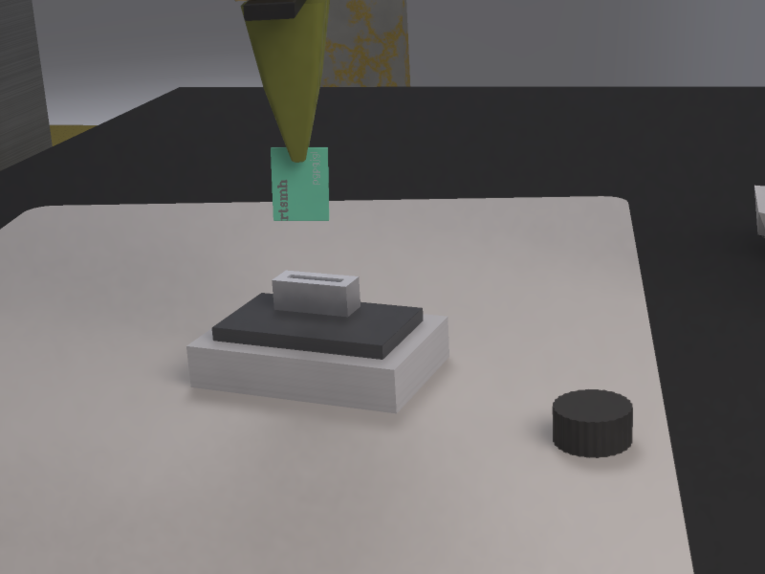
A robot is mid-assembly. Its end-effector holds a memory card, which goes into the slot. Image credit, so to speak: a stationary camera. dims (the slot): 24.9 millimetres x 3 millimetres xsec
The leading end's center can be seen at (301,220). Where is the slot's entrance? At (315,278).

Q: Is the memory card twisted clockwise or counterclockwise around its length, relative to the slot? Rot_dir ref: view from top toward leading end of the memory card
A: counterclockwise
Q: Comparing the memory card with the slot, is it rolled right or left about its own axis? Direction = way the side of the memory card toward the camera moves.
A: right
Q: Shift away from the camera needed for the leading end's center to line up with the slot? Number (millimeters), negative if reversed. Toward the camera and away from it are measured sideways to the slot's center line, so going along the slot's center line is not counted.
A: -1.9
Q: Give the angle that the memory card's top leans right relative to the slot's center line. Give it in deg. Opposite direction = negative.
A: +3
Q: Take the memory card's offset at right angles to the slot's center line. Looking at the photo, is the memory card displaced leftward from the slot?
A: Yes
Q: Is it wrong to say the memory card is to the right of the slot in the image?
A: Yes
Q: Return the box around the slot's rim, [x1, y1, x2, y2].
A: [288, 275, 342, 281]
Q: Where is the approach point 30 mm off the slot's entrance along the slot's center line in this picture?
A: (310,212)
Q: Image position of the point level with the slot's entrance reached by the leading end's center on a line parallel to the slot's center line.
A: (305,277)
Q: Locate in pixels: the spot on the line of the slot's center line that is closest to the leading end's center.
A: (310,220)
